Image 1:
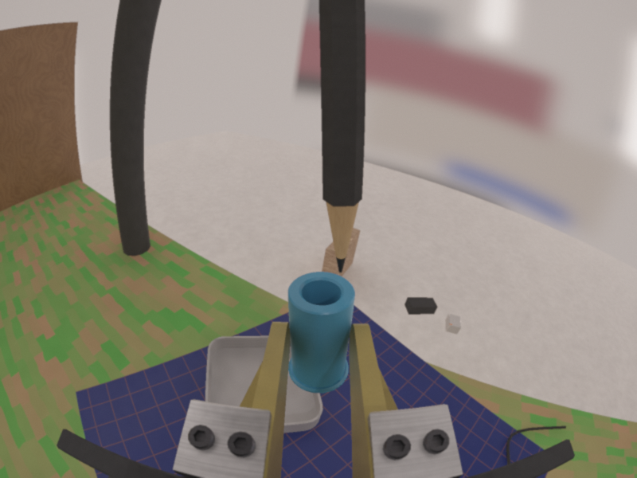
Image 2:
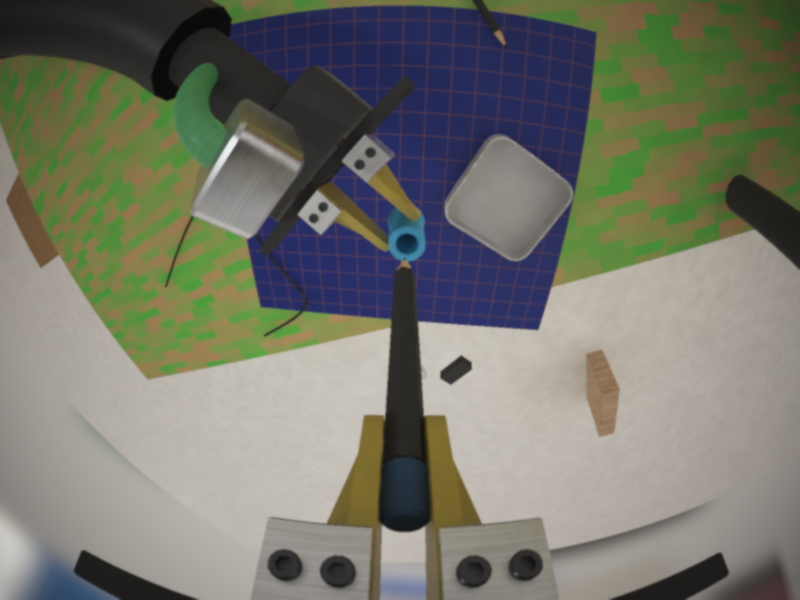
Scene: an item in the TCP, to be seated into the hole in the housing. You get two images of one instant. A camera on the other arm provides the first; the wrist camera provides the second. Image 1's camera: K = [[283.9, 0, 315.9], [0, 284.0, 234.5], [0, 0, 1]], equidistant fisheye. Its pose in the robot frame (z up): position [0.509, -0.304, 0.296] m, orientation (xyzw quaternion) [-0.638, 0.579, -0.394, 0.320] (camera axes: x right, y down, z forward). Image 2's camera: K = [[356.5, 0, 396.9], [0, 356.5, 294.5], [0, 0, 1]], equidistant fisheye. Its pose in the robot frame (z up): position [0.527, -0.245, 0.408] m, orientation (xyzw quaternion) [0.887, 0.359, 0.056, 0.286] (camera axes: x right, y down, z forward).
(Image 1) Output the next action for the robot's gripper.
Swing the item's back end 2° right and 2° away from the camera, pivoting on its leading end. Move the item 5 mm left and 4 mm toward the camera. Then push it straight in.
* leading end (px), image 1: (340, 271)
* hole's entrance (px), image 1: (321, 290)
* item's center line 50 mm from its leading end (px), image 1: (343, 81)
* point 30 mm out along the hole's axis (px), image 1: (325, 187)
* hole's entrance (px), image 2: (407, 244)
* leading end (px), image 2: (404, 258)
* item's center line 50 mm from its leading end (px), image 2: (404, 304)
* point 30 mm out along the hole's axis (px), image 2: (407, 269)
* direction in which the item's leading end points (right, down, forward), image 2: [0.02, -0.44, 0.90]
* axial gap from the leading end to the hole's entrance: 4 mm
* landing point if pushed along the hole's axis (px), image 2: (404, 255)
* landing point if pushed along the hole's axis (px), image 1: (339, 283)
